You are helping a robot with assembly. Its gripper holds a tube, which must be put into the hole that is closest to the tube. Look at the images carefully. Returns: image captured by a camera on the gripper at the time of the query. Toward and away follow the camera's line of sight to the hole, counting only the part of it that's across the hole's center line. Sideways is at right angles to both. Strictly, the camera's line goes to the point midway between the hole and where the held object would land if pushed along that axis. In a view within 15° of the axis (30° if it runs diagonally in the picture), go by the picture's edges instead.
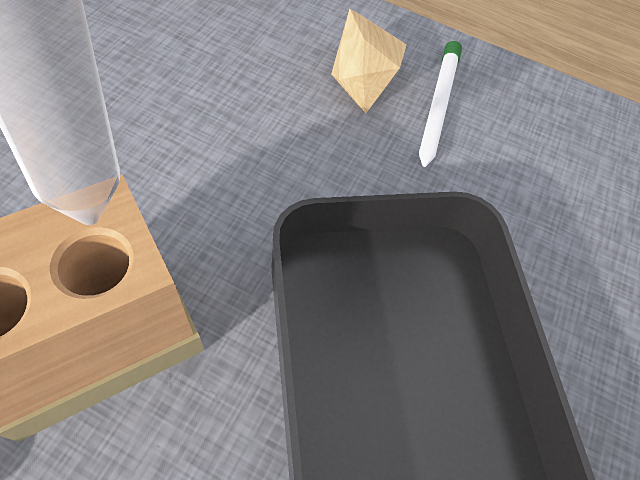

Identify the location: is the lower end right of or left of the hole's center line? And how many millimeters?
right, 5.4 mm

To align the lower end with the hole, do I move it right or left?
left

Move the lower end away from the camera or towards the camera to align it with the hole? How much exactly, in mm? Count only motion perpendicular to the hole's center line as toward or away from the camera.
towards, 0.1 mm

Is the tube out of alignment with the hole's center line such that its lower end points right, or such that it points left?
left

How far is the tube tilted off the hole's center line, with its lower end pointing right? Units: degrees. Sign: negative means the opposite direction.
-6

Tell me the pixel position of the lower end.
[90, 217]

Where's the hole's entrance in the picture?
[92, 261]

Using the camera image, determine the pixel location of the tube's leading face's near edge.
[94, 224]

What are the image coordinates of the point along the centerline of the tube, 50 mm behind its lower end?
[32, 53]

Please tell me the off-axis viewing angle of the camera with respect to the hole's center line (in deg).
32°

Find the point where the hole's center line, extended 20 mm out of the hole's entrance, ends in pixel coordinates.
[67, 225]

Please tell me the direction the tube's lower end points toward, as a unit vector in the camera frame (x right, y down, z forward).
[-0.19, 0.50, 0.85]

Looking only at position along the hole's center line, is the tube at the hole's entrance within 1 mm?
no

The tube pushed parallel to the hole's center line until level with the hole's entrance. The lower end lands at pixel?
[110, 251]
